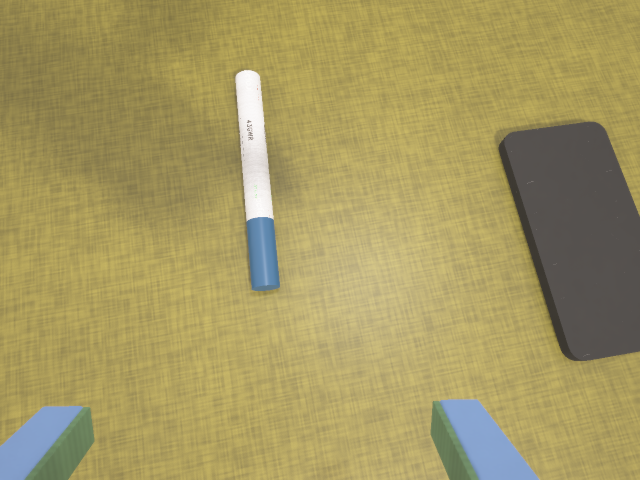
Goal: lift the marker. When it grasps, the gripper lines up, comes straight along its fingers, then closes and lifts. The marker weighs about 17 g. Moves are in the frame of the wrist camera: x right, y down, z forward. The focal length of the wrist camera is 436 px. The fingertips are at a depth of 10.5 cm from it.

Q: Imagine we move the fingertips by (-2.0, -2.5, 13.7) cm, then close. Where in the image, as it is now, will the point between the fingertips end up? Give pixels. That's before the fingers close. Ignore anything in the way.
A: (259, 272)

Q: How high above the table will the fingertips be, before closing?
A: 1.6 cm

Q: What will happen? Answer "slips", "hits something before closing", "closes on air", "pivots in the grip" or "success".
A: slips
